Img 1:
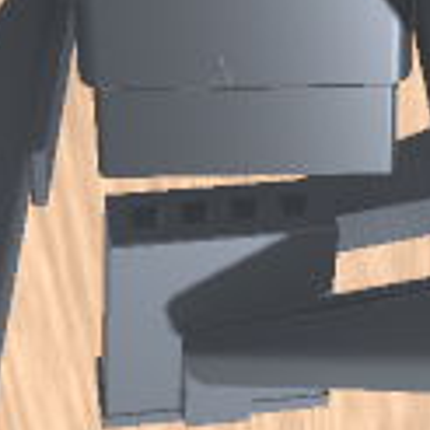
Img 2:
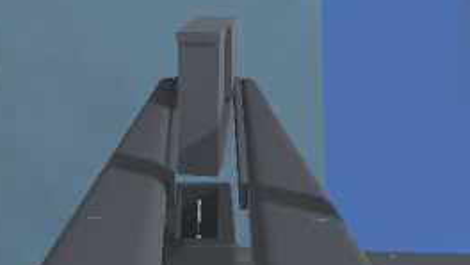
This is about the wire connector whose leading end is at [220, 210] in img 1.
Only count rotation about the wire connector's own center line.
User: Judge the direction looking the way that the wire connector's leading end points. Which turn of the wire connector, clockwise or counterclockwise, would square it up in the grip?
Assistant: counterclockwise
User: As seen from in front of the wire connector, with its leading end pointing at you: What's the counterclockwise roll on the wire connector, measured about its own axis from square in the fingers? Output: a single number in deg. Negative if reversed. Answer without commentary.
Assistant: +8
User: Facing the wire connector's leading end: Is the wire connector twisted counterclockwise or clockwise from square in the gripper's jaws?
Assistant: counterclockwise
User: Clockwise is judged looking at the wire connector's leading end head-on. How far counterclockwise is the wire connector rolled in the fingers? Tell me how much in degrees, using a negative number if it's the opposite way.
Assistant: +8
